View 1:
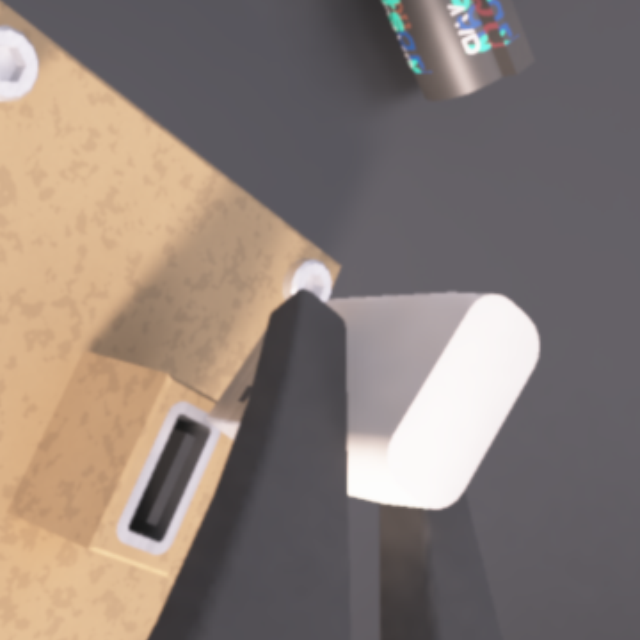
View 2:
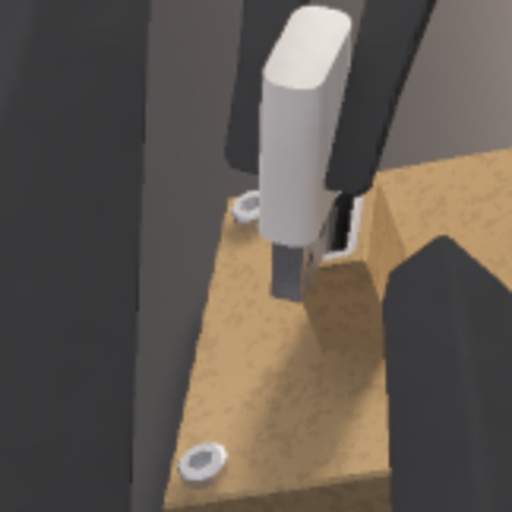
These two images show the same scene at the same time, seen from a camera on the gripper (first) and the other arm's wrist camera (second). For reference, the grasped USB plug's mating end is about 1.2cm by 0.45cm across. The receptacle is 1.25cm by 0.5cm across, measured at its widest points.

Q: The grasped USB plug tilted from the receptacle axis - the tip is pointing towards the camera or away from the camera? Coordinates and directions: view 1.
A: Away
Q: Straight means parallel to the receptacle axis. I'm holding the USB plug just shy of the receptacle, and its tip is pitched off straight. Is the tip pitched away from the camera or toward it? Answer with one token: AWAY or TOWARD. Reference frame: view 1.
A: AWAY
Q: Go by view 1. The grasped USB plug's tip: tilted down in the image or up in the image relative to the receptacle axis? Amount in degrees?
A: Down, 3.0°
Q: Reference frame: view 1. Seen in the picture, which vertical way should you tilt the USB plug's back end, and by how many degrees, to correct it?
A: Down, 3.0°
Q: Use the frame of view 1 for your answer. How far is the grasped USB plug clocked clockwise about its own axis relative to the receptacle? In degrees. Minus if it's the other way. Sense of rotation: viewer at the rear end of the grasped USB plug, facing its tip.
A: 10.7
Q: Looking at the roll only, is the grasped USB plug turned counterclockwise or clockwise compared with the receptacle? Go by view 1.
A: Clockwise
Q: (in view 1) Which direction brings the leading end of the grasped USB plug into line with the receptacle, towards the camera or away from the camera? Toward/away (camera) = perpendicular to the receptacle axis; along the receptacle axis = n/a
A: Towards
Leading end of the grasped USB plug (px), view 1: (253, 383)
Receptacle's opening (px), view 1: (170, 478)
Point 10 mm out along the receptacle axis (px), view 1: (237, 502)
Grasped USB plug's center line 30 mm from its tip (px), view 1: (410, 395)
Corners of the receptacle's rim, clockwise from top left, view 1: (178, 411), (212, 429), (161, 544), (125, 530)
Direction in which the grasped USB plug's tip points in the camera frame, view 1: [-0.57, -0.02, 0.82]
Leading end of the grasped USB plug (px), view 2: (299, 272)
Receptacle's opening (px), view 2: (334, 223)
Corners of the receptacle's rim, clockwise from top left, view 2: (322, 197), (356, 191), (347, 250), (312, 256)
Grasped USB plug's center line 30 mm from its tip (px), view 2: (306, 96)
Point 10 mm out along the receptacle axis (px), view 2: (312, 168)
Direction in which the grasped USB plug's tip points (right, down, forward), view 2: [-0.07, 0.77, 0.63]
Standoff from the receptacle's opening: 2.3 mm
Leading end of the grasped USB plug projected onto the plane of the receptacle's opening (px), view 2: (304, 285)
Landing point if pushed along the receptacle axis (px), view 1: (238, 379)
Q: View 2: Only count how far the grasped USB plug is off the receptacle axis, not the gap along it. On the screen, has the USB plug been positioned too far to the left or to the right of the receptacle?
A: It has been positioned too far to the left.
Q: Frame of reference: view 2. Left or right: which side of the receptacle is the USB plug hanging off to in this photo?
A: left
